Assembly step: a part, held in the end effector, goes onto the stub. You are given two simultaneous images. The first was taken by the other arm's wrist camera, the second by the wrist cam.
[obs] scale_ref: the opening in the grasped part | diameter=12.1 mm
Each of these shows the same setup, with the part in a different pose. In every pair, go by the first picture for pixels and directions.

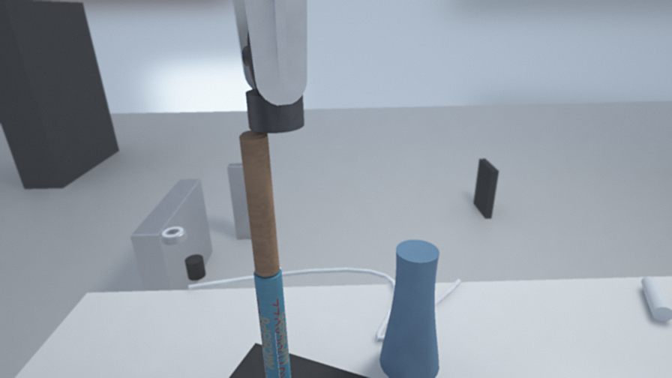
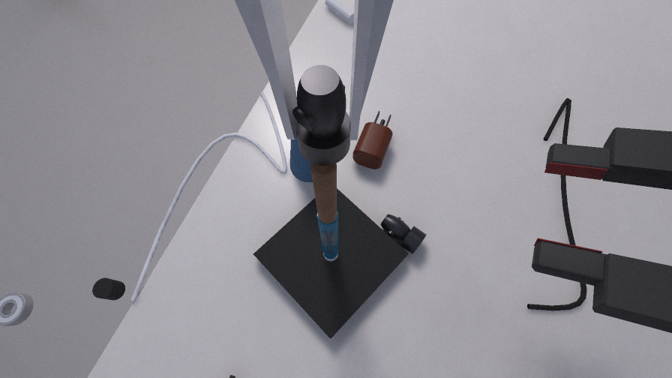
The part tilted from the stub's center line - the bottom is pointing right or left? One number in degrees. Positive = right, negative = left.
0

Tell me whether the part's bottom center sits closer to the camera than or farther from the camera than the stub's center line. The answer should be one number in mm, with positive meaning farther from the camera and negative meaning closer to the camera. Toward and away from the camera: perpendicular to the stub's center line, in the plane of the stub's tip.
2

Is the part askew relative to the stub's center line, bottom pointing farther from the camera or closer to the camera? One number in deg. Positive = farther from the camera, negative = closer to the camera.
0

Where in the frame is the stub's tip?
(253, 132)

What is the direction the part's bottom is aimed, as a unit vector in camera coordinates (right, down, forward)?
[0.02, 0.92, 0.40]

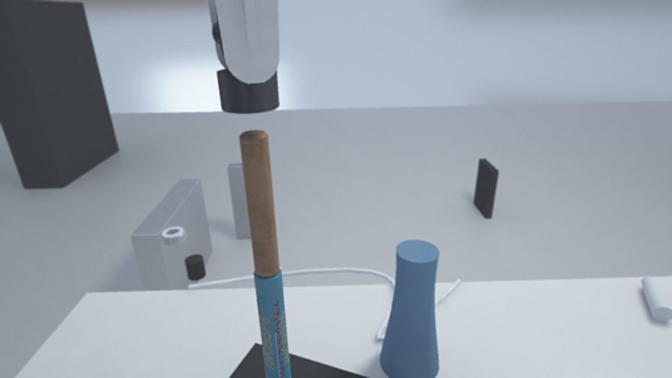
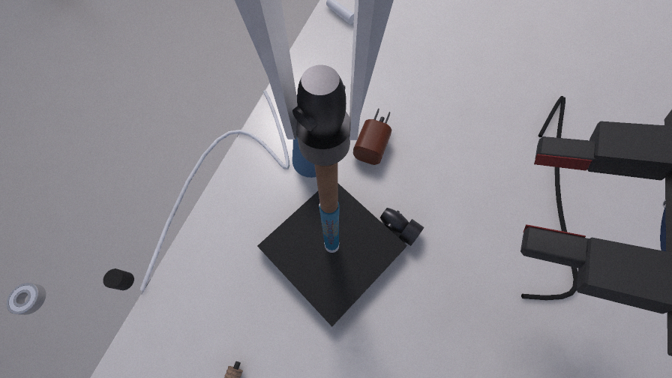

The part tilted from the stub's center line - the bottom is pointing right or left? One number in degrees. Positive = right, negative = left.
0

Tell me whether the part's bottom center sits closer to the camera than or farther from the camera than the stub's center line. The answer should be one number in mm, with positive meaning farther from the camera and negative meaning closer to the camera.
0

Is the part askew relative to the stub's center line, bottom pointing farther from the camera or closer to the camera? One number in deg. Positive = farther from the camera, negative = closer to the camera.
0

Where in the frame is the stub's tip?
(253, 132)

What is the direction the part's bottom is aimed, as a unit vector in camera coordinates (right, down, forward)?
[0.02, 0.91, 0.41]

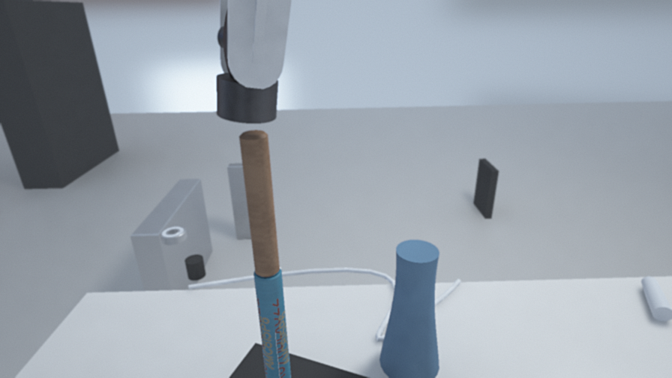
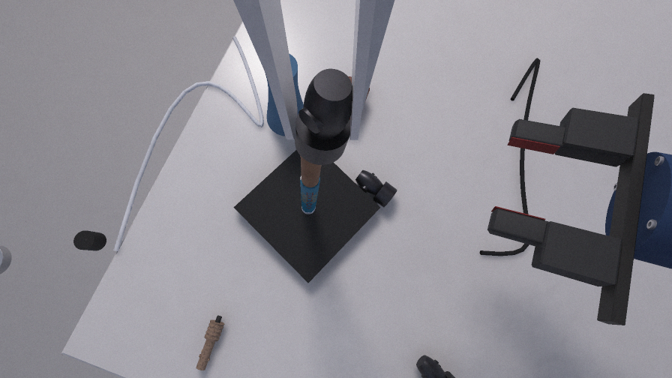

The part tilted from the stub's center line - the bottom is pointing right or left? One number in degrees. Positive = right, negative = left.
-8

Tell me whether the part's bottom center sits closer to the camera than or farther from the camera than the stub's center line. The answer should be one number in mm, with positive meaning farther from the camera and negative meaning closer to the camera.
-4

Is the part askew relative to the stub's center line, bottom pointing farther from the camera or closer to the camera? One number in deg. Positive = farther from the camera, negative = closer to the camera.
2

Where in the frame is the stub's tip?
(253, 132)

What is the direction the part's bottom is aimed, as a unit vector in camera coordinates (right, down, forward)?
[-0.12, 0.91, 0.41]

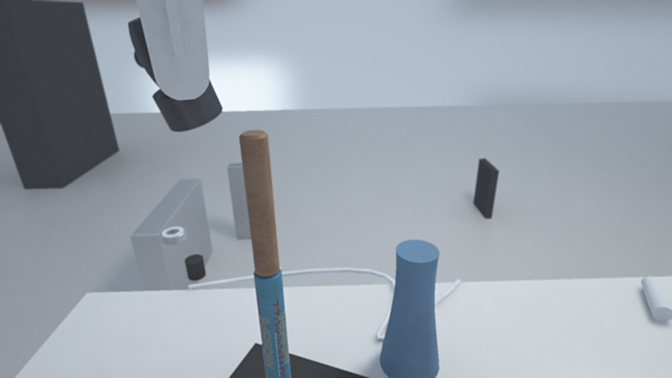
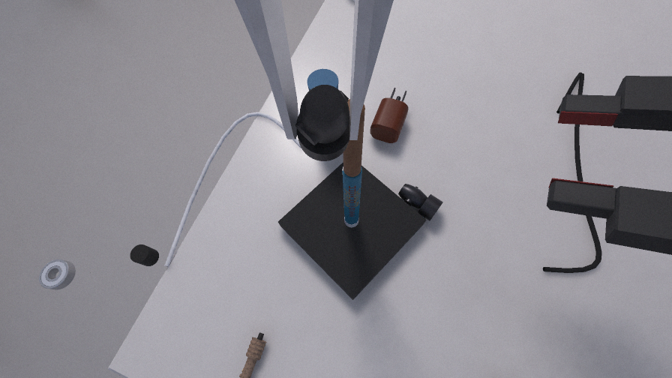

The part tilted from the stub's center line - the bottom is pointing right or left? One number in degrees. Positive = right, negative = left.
16

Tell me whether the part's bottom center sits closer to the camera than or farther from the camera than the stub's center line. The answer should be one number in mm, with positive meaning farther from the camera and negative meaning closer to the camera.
11

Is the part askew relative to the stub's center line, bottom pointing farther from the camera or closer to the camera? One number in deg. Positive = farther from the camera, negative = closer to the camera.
7

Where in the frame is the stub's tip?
(253, 132)

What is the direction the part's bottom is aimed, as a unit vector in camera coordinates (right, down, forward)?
[0.26, 0.79, 0.56]

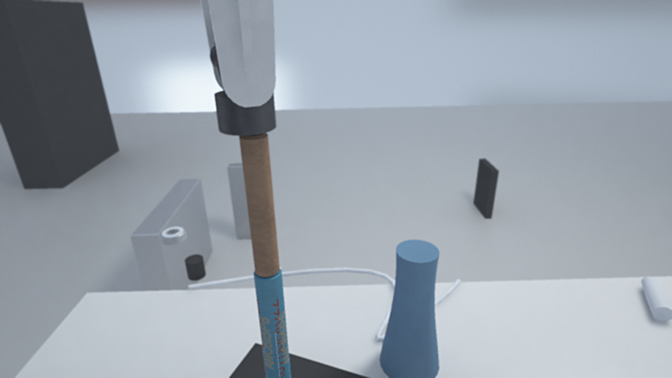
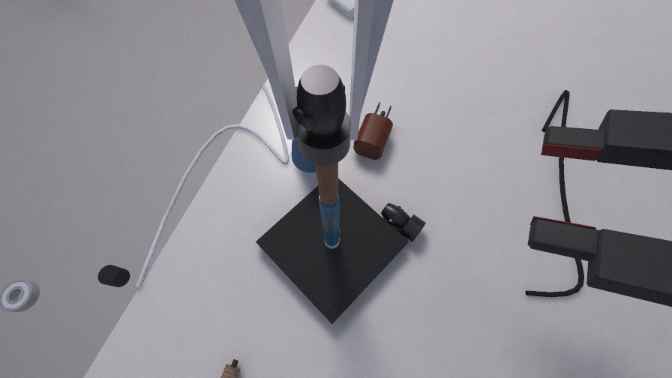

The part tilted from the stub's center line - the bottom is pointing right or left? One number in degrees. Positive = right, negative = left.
0

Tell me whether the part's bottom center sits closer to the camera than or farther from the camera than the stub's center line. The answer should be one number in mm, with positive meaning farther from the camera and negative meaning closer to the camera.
0

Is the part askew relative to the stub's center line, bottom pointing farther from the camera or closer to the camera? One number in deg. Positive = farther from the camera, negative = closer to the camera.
0

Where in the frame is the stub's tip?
(253, 132)

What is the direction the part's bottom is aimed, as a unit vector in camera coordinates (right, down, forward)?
[0.02, 0.92, 0.40]

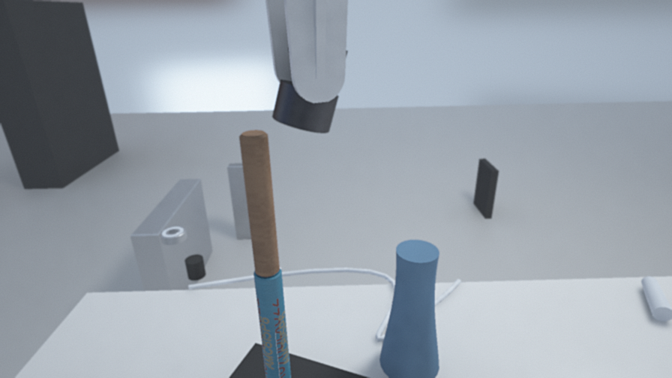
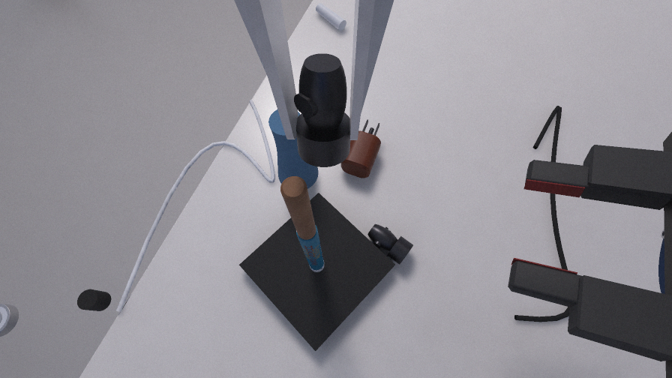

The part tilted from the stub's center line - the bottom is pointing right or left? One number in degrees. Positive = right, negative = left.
-17

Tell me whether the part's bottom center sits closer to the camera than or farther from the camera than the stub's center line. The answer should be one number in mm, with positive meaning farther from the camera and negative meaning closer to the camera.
-9

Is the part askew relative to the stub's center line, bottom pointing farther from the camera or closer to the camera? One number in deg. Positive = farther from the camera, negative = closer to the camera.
-3

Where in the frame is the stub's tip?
(253, 132)

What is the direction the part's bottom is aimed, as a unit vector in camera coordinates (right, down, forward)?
[-0.26, 0.92, 0.30]
